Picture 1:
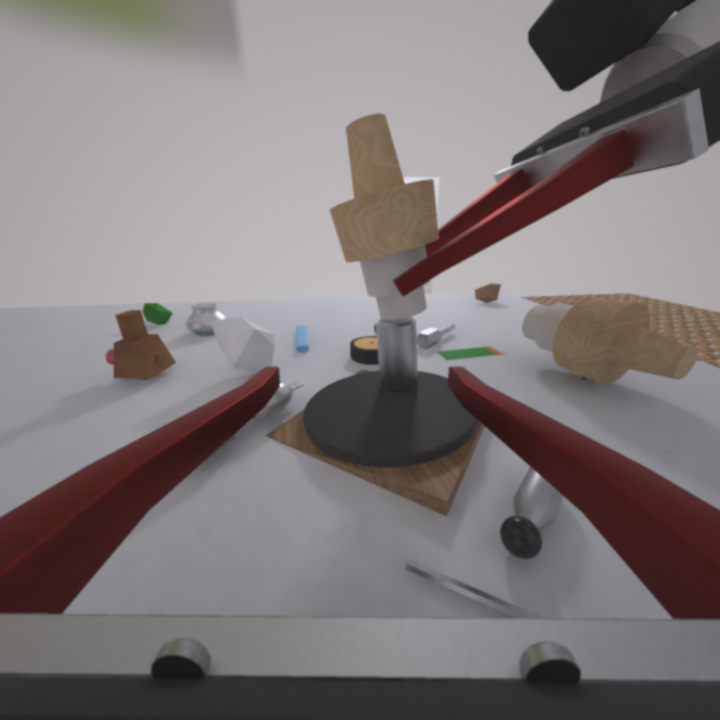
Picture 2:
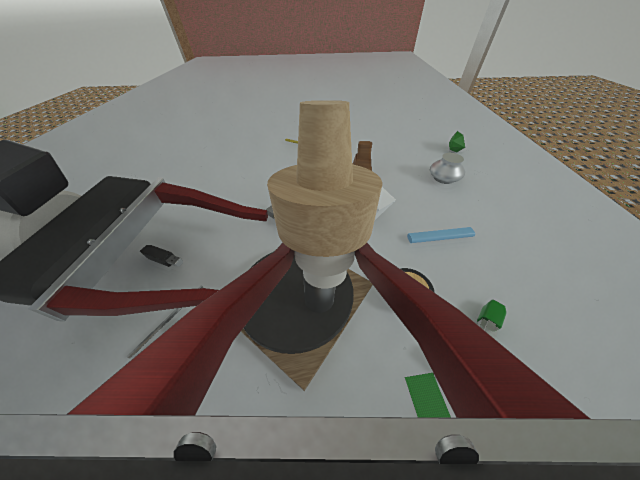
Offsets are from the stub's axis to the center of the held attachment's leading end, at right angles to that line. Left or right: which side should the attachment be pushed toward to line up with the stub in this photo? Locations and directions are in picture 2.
left

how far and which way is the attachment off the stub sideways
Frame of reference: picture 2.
3 mm right

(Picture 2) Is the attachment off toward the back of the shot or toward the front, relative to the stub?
Toward the front

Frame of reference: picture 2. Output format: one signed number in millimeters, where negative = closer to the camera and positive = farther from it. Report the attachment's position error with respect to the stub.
-5

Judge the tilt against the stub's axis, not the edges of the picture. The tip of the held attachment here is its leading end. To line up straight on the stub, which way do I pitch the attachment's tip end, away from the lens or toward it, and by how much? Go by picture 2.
Away from the lens, 9°

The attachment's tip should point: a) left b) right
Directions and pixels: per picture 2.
a

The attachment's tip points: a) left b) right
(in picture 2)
b

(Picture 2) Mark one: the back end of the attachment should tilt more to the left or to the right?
right
